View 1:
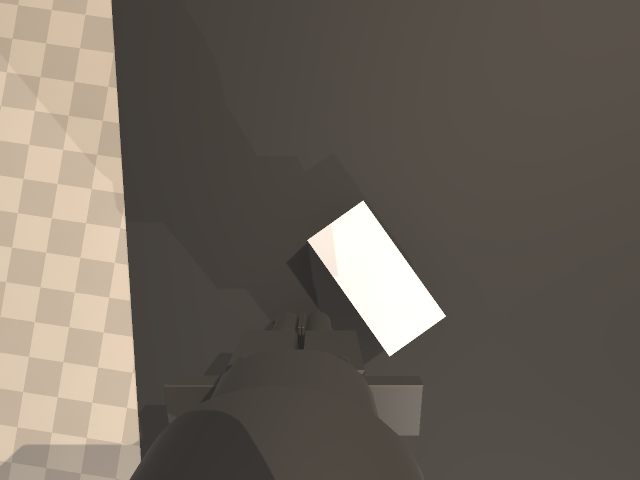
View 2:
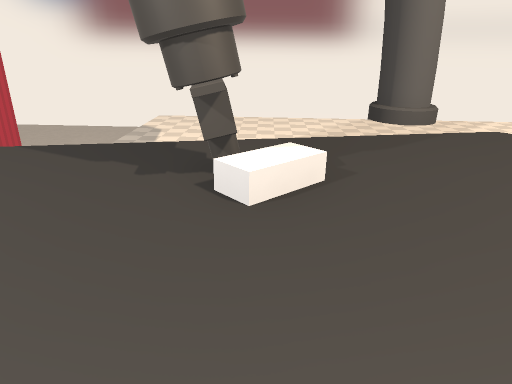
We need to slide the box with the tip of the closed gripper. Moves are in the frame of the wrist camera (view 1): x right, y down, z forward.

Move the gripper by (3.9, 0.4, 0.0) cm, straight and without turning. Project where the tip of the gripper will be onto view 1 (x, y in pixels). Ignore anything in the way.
(375, 337)

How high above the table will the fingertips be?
1.0 cm

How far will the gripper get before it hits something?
About 2.0 cm
